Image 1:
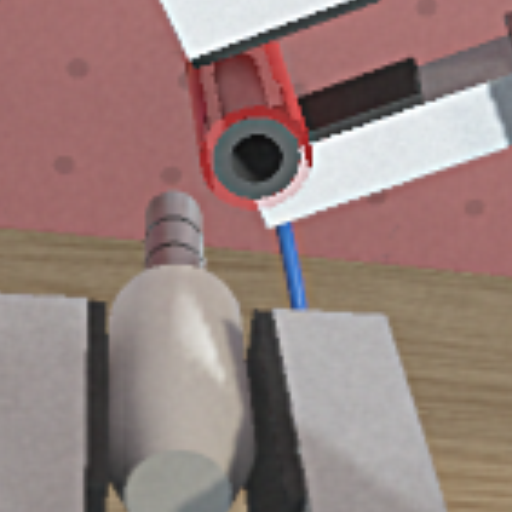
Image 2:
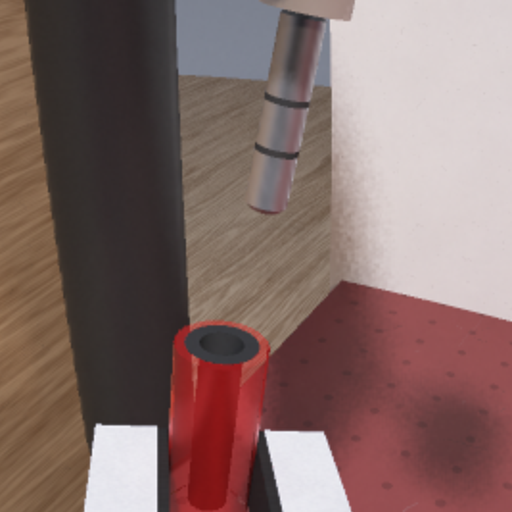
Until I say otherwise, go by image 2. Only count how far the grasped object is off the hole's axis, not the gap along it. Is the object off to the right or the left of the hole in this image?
The right
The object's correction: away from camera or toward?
Toward the camera.
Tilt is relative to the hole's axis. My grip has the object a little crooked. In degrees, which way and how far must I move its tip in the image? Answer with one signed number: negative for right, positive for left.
-6°
